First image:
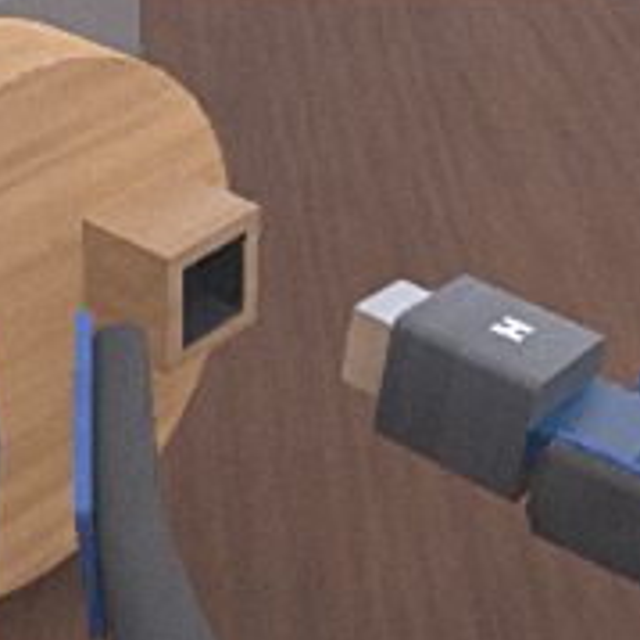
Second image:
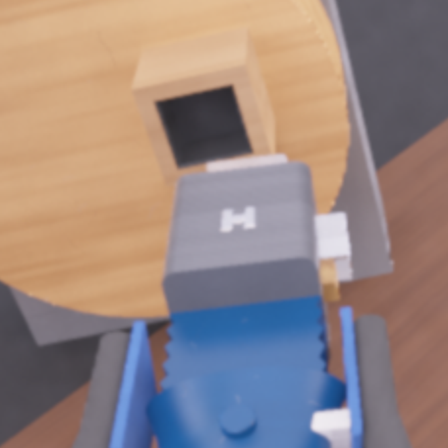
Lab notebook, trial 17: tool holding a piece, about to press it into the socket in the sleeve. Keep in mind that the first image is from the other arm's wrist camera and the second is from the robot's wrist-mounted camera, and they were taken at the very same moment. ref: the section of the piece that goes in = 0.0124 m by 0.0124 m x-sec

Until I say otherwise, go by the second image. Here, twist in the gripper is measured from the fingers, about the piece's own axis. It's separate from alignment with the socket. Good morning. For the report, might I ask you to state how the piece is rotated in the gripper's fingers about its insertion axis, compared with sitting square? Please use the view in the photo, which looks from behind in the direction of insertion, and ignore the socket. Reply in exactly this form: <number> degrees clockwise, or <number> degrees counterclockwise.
3 degrees counterclockwise

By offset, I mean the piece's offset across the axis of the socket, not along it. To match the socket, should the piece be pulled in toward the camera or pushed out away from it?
Pushed out

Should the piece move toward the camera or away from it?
away

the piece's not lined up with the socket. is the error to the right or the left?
to the right

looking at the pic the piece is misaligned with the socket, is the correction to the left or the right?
to the left

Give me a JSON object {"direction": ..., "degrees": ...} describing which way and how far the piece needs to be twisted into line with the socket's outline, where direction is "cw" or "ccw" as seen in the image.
{"direction": "ccw", "degrees": 6}

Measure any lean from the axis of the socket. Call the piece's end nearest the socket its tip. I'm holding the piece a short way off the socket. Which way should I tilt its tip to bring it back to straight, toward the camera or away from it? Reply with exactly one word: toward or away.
away
